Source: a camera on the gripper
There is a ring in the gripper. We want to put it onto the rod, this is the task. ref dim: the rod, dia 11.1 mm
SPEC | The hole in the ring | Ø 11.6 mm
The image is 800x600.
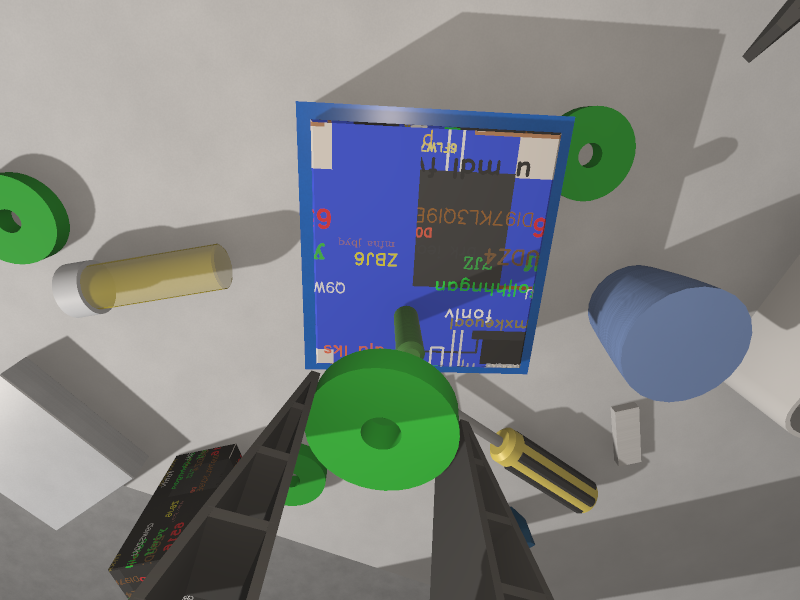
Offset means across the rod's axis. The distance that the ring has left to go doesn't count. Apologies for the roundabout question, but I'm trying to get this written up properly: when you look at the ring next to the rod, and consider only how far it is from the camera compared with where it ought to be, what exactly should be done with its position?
Move it farther from the camera

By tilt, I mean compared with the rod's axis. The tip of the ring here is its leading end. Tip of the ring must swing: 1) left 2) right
1

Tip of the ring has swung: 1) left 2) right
2

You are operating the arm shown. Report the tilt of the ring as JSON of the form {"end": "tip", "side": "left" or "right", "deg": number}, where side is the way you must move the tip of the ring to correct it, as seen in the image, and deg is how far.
{"end": "tip", "side": "left", "deg": 7}

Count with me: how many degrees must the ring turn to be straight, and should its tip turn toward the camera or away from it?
2 degrees, away from the camera.

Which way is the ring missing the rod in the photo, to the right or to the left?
It's missing it to the left.
